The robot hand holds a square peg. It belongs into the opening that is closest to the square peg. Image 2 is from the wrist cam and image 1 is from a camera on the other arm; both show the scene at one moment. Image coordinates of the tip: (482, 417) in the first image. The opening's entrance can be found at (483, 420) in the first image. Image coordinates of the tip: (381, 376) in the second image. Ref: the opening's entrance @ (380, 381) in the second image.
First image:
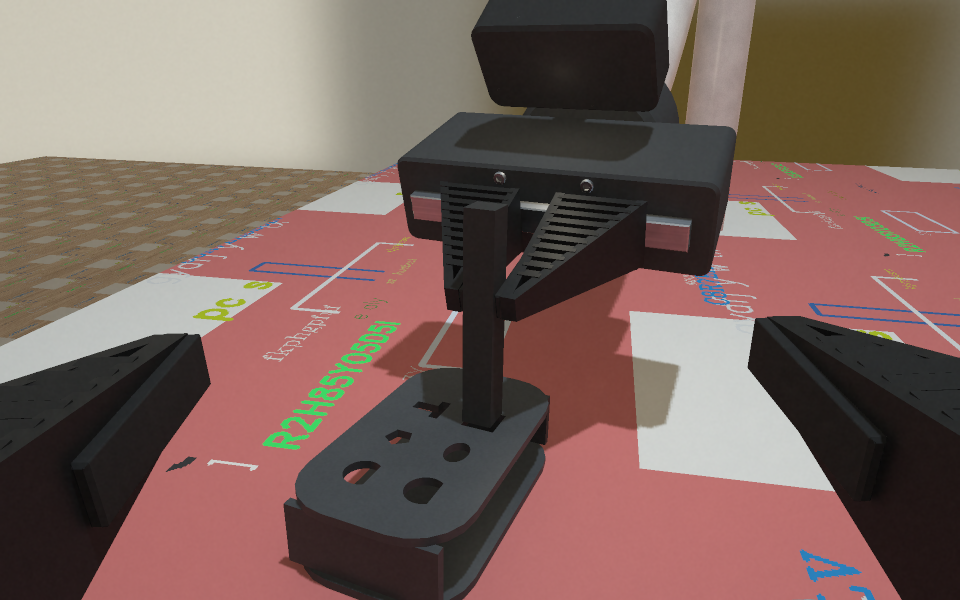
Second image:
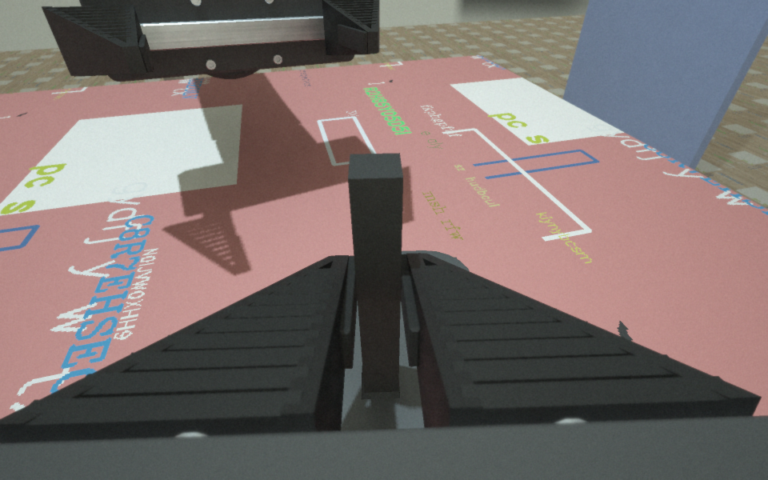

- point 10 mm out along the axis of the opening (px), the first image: (484, 394)

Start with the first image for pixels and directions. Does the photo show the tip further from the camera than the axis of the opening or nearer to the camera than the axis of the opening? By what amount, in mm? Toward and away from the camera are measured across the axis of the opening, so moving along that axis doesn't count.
0.4 mm nearer

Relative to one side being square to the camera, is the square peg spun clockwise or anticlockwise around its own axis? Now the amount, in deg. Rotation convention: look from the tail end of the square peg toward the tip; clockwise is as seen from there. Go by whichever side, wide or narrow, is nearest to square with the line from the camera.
23.1° clockwise
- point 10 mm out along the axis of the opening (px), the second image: (379, 362)
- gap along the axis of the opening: 1.4 mm
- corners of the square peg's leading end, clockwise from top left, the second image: (364, 363), (396, 362), (398, 391), (364, 392)
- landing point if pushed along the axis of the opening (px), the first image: (482, 421)
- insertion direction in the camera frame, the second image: [0.01, 0.78, 0.62]
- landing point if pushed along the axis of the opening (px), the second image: (381, 379)
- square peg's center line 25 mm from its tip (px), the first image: (483, 350)

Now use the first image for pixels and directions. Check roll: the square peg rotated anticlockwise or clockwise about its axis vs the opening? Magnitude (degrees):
0.0°
